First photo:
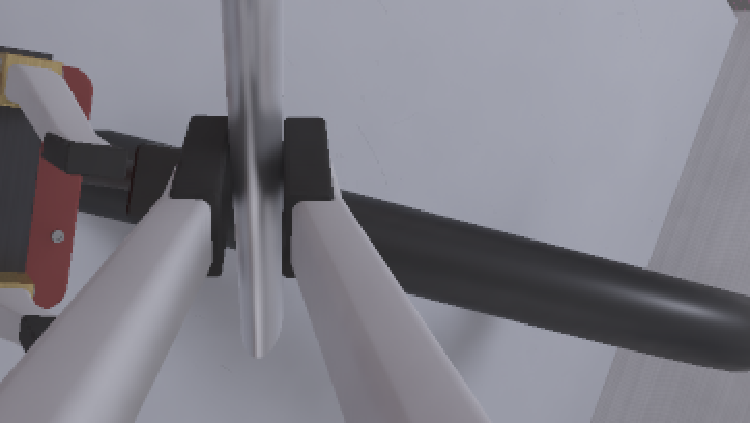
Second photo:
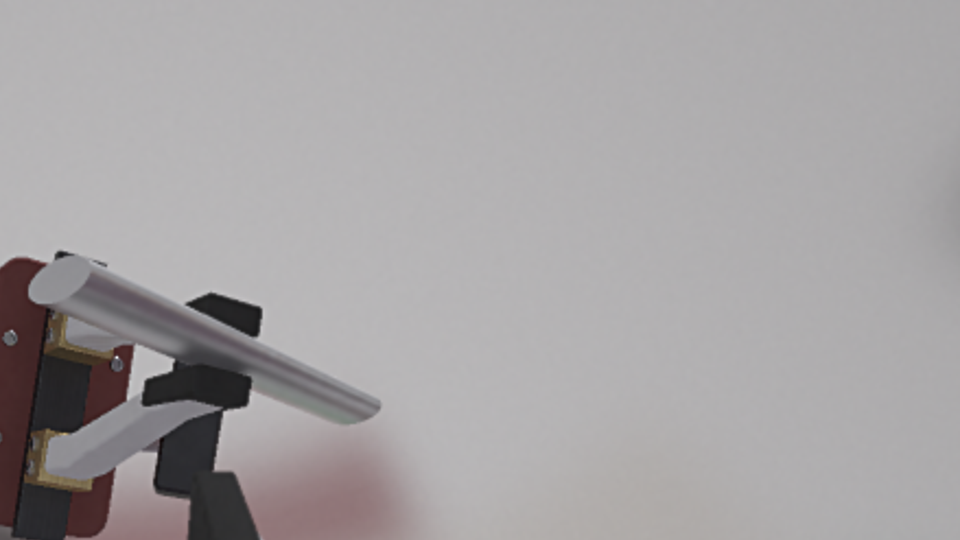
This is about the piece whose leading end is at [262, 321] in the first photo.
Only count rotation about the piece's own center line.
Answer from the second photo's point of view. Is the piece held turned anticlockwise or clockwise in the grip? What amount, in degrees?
anticlockwise, 6°
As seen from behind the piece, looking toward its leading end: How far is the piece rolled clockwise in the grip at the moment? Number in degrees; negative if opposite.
6
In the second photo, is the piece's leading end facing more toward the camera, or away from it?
toward
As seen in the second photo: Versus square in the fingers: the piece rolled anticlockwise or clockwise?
anticlockwise
